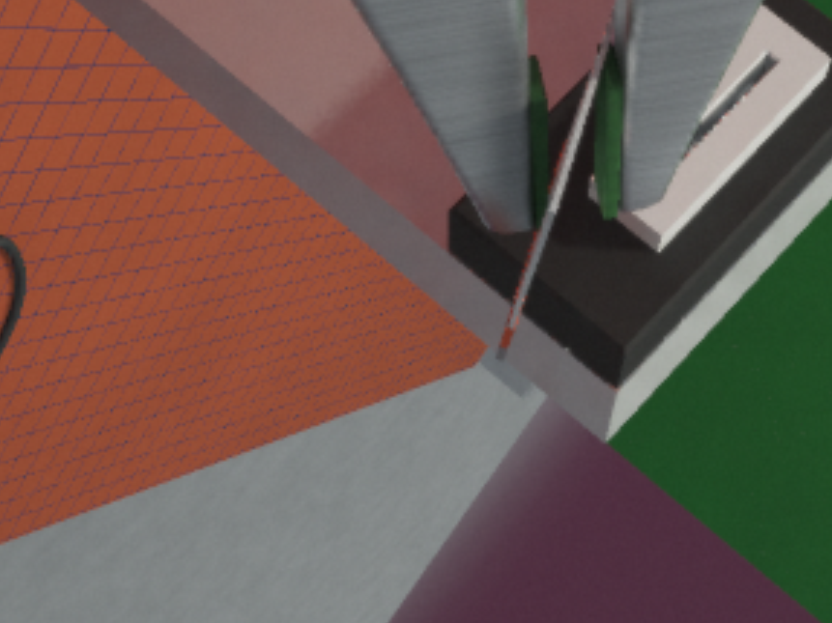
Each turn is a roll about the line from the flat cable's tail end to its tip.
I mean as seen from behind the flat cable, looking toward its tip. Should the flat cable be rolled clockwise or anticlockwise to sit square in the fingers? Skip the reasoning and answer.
Anticlockwise
